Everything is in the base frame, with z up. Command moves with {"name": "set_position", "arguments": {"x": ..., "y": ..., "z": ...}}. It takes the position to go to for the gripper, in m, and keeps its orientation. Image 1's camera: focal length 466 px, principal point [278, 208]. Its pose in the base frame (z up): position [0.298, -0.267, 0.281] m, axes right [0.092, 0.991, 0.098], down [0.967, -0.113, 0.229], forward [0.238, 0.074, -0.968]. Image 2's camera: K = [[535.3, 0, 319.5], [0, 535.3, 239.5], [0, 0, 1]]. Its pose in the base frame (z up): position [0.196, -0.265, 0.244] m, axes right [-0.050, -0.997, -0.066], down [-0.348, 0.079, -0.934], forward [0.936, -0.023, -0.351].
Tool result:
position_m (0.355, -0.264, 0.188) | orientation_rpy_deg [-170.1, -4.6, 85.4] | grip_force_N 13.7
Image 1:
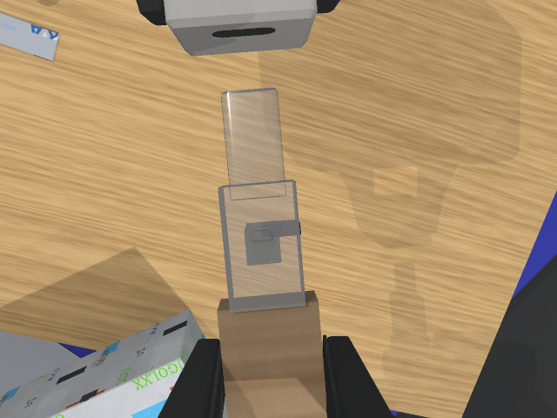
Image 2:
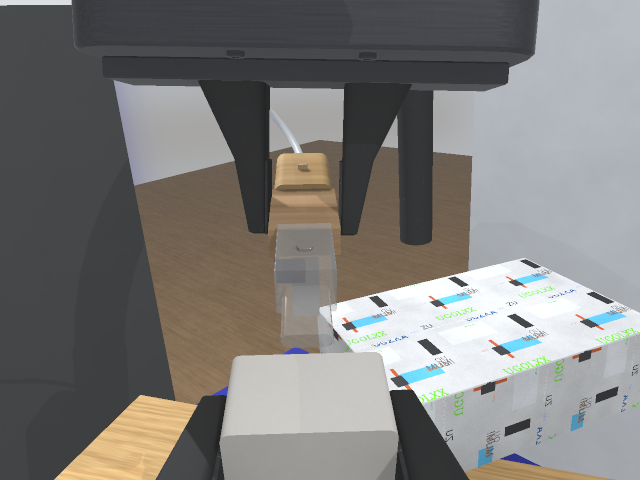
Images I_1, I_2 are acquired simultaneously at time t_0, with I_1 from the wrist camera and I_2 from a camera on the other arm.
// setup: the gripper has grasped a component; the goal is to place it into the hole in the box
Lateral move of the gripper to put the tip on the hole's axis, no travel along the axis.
{"name": "set_position", "arguments": {"x": 0.355, "y": -0.264, "z": 0.188}}
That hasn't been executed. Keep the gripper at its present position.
{"name": "set_position", "arguments": {"x": 0.355, "y": -0.264, "z": 0.188}}
